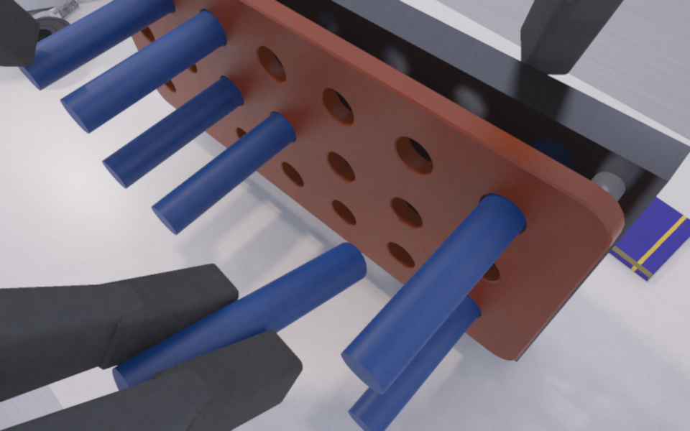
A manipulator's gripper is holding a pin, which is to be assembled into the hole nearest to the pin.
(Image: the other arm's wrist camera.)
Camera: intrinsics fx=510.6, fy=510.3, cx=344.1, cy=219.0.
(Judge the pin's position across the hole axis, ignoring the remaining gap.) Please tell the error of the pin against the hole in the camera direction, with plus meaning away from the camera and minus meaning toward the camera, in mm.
-2.8 mm
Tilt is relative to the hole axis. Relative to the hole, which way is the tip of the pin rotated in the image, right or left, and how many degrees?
Right, 12 degrees
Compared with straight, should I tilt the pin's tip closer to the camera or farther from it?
Closer to the camera.
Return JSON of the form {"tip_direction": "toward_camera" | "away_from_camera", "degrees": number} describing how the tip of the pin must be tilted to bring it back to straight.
{"tip_direction": "toward_camera", "degrees": 18}
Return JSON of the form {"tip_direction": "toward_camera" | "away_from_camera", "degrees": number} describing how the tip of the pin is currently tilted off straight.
{"tip_direction": "away_from_camera", "degrees": 18}
